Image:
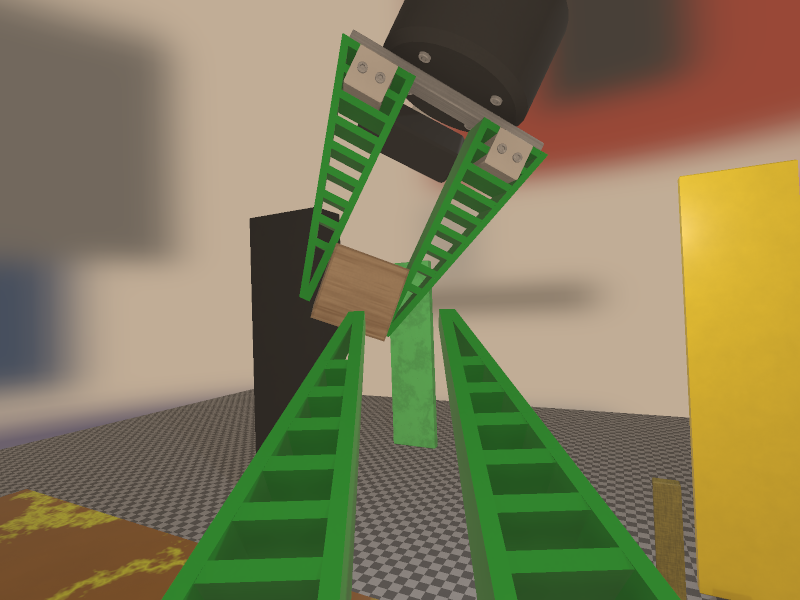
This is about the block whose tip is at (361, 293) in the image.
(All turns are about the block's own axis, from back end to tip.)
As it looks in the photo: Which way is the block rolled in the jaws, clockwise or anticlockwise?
Anticlockwise
